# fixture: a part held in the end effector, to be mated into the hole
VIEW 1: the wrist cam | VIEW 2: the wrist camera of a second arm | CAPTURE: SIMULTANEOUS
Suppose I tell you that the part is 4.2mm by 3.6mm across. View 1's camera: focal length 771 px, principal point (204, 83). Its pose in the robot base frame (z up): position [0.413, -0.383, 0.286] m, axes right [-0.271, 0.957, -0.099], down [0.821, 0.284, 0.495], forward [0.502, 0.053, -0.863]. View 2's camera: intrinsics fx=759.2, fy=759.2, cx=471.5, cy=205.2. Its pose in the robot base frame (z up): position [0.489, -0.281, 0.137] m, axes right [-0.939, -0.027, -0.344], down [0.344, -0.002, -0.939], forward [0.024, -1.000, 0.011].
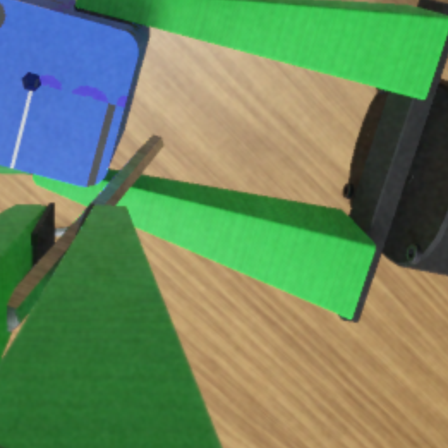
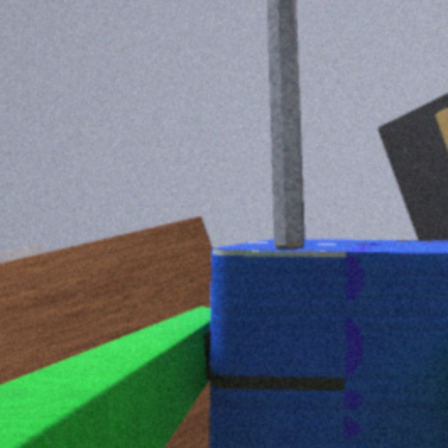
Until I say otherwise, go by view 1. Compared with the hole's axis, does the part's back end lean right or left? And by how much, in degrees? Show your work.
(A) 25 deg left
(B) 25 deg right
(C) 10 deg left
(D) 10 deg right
Leading end at (155, 142)
50 mm back along its center line: (84, 226)
If it were straight, that would be at (137, 216)
The difference has a component of 54.2 px left
At about 6.0 px/mm, that's 54.2 / 6.0 = 9.0 mm
Its back end leans asin(9.0 / 50) = 10° that way, so its leading end points right
Answer: C

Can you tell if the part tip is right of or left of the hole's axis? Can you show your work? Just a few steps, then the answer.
Leading end at (155, 142), hole at (31, 82)
Gap along the axis ≈ 0.9 mm
Pushed straight in, it lands at (155, 141)
Its miss has a component of 123.1 px right
Scale that way ≈ 4.36 px/mm
Offset = 123.1 / 4.36 = 28.2 mm
Answer: Right

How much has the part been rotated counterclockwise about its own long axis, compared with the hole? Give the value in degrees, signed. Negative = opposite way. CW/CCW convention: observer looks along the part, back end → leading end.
0

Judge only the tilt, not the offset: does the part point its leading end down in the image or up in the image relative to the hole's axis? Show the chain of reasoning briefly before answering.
Leading end at (155, 142)
50 mm back along its center line: (84, 226)
If it were straight, that would be at (137, 216)
The difference has a component of 11.1 px down in the image
At about 5.73 px/mm, that's 11.1 / 5.73 = 1.9 mm
Its back end leans asin(1.9 / 50) = 2° that way, so its leading end points up in the image
Answer: Up

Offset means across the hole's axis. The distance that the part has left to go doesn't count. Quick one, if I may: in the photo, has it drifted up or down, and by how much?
Down, 14.0 mm

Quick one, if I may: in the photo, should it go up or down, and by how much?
Up, 14.0 mm
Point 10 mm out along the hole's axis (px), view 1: (21, 89)
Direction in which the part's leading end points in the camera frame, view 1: [0.18, -0.21, 0.96]
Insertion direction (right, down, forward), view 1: [0.00, -0.17, 0.99]
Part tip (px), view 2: (290, 248)
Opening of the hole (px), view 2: (368, 244)
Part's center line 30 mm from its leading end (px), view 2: (282, 33)
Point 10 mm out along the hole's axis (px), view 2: (368, 186)
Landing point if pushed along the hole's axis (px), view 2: (290, 255)

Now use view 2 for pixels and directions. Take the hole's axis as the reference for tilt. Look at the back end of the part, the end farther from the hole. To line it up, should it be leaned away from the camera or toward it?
Toward it

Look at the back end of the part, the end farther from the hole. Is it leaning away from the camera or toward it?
Away
